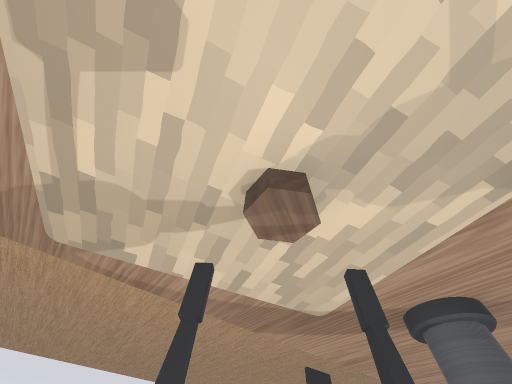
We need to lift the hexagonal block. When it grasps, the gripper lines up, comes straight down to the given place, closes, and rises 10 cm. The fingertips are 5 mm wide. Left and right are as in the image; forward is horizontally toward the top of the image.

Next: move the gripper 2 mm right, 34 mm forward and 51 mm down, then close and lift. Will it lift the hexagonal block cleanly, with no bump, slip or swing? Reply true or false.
false

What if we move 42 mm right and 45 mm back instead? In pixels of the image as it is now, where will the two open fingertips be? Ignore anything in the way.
[281, 307] and [390, 313]

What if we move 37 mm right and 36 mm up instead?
[281, 346] and [463, 356]

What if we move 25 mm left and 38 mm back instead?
[184, 298] and [292, 303]

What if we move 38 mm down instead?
[225, 220] and [328, 223]

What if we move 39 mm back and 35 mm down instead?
[228, 257] and [319, 260]

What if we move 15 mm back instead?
[217, 281] and [338, 286]

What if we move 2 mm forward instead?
[213, 264] and [345, 270]

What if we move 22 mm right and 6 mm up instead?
[251, 278] and [389, 284]
